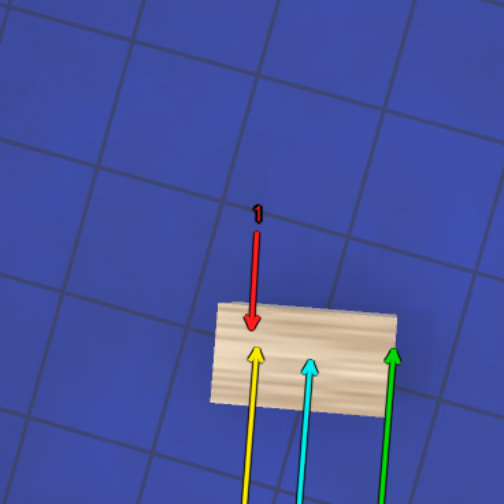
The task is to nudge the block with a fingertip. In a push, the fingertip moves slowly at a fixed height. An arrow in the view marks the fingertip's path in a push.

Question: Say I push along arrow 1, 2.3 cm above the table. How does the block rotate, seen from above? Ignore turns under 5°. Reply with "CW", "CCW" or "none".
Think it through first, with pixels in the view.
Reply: The push goes from (256, 233) to (251, 328).
In the view, it goes mostly down.
The center of mass is at (308, 355). Projected to the push's height, it's at (305, 358).
The push's line passes left of the center of mass.
Pushing down, left of the center of mass, turns it counterclockwise.
Answer: CCW
